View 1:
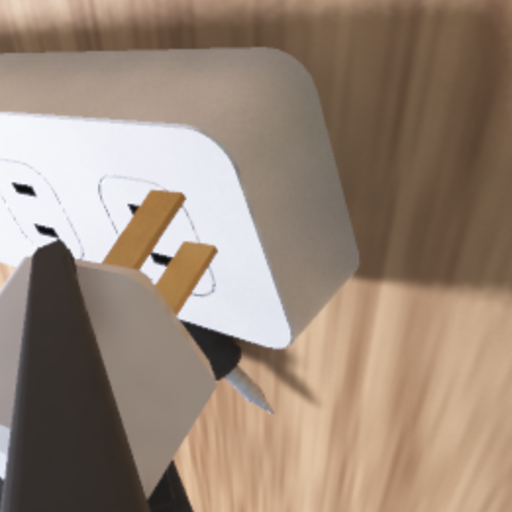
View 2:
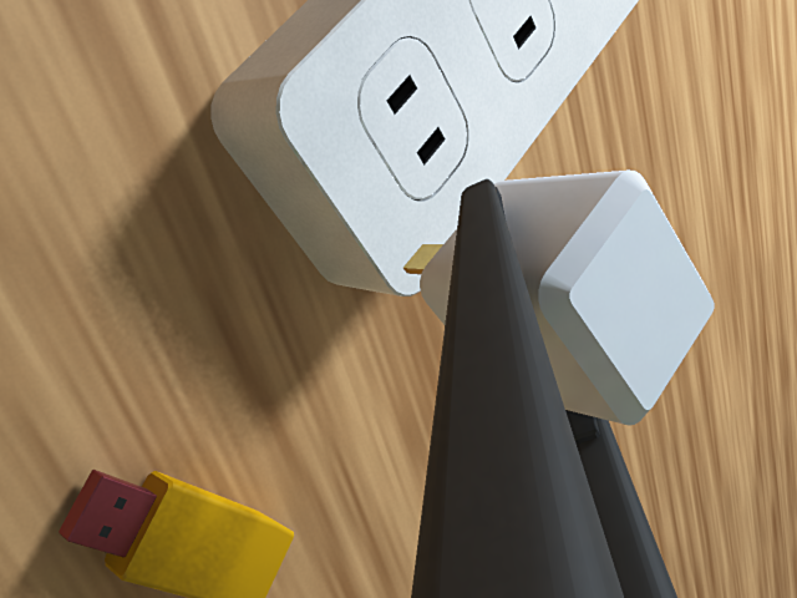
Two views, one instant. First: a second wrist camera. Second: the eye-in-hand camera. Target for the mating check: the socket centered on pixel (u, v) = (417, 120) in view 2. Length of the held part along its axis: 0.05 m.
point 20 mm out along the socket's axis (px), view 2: [495, 117]
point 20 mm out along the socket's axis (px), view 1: [90, 303]
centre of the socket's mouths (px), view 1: [155, 237]
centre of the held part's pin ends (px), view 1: [186, 219]
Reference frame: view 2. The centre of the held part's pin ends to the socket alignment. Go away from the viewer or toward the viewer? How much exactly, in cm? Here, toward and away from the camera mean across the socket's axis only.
0.5 cm away
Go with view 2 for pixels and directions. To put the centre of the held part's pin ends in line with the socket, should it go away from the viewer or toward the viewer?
away
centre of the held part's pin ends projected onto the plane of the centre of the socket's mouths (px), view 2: [392, 275]
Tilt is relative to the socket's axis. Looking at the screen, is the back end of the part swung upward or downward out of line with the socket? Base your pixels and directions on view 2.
upward
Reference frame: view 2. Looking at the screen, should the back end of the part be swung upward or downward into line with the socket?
downward
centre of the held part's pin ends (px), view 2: [432, 282]
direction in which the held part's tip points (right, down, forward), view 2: [-0.56, -0.07, 0.83]
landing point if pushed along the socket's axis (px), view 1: [229, 174]
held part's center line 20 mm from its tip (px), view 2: [503, 288]
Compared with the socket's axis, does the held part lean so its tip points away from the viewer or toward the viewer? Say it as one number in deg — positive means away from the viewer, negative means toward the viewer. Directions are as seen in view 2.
10
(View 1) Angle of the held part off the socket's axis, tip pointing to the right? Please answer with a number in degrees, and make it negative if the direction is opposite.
-10
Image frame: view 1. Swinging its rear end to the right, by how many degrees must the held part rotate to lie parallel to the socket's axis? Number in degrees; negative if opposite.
-10
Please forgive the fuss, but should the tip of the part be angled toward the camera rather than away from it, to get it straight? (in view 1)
No
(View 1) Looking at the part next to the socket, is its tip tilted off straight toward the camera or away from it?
Its tip is tilted off toward the camera.
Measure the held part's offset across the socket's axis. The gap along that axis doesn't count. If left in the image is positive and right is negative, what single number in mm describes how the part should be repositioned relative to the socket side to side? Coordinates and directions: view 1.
+2 mm
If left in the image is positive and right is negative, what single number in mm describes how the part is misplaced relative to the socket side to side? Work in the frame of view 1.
-2 mm
